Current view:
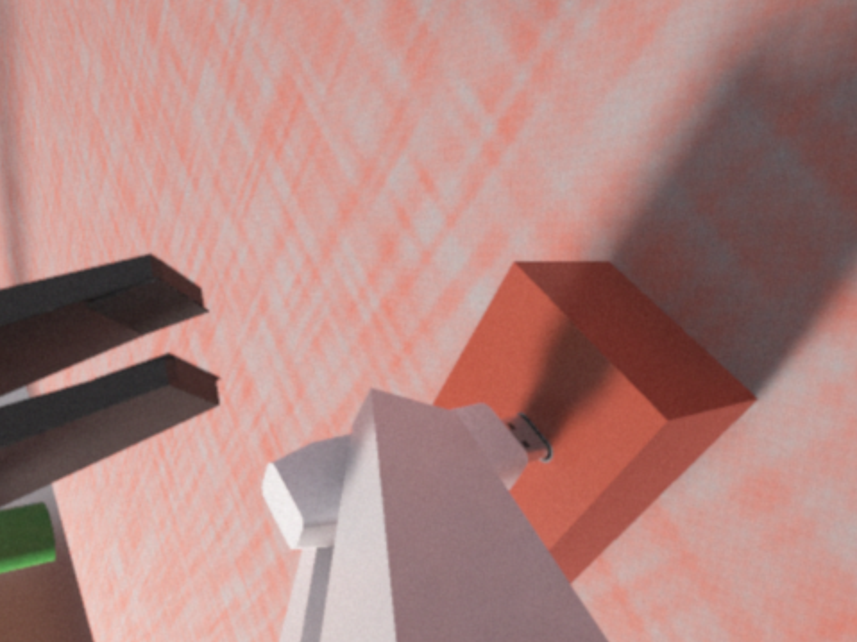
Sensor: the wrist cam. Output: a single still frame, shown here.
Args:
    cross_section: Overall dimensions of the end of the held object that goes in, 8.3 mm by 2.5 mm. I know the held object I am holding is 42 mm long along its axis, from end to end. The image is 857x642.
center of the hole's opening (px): [532, 437]
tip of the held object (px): [530, 436]
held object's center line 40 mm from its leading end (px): [295, 502]
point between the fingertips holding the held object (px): [380, 452]
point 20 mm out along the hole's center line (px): [432, 459]
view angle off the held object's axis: 46 degrees
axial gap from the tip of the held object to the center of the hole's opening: 0.2 mm
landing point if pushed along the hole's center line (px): [531, 436]
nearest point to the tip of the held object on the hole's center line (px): [531, 437]
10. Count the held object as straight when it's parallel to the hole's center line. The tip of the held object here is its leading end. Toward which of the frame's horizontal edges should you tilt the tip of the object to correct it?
Toward the bottom edge
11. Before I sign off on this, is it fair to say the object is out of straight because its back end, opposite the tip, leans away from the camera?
Yes
